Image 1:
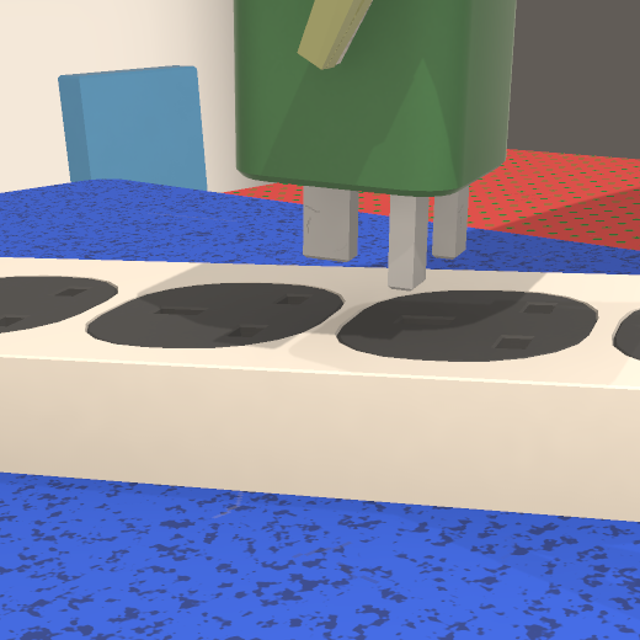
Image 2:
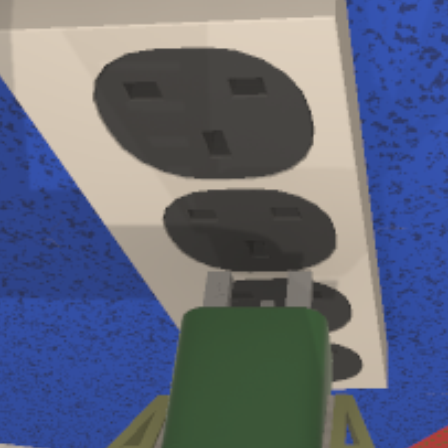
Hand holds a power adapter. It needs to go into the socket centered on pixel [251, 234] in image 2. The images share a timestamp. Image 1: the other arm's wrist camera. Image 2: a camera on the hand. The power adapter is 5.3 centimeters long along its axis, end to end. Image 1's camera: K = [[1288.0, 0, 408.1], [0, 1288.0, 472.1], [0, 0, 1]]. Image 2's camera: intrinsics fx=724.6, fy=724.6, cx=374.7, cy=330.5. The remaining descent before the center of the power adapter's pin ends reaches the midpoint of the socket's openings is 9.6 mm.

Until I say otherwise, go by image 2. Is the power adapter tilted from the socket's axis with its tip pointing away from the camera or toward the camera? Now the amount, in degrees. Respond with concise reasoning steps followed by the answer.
If it were straight, the power adapter would be seen about 62° from end-on
It's seen about 57° from end-on
Its back end leans 62 - 57 = 5° toward the camera, so its tip points away from the camera
=> Away, 5°

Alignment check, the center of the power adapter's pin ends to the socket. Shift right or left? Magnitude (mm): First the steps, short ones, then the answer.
Tip at (265, 293), socket at (251, 234)
Gap along the axis ≈ 9.6 mm
Pushed straight in, it lands at (268, 264)
Its miss has a component of 19.7 px right
Scale that way ≈ 3.6 px/mm
Offset = 19.7 / 3.6 = 5.5 mm
=> Left, 5.5 mm

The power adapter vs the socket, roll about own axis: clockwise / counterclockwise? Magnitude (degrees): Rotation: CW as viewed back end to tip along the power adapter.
Clockwise, 3°

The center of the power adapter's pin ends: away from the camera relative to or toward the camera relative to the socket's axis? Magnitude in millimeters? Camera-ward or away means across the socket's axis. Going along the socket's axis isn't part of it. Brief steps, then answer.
Image 2: tip at (265, 293), socket at (251, 234)
Image 1: tip at (373, 263), socket at (468, 321)
Let g be the gap along the axis, d the offset away from image 2's camera, and s the offset to the right in image 2
s ≈ 5.5 mm
In image 2 it looks 15.9 mm out along the axis: 0.84 g + 0.54 d - 0.01 s = 15.9
In image 1 it looks -15.4 mm across the axis (right is positive): -0.88 d - 0.47 s = -15.4
Solving: g = 9.6 mm, d = 14.6 mm
=> Away, 14.6 mm
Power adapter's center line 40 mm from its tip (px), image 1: (380, 1)
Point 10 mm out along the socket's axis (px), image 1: (467, 261)
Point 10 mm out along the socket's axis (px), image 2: (248, 266)
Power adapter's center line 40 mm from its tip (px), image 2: (253, 423)
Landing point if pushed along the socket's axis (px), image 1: (375, 320)

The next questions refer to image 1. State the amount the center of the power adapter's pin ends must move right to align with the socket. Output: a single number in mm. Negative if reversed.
15.3

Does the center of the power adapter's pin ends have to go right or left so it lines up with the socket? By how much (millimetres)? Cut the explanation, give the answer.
Right, 15.3 mm

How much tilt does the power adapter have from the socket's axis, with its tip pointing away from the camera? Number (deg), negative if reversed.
2

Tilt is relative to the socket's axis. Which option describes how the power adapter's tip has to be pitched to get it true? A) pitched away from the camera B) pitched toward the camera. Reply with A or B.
B
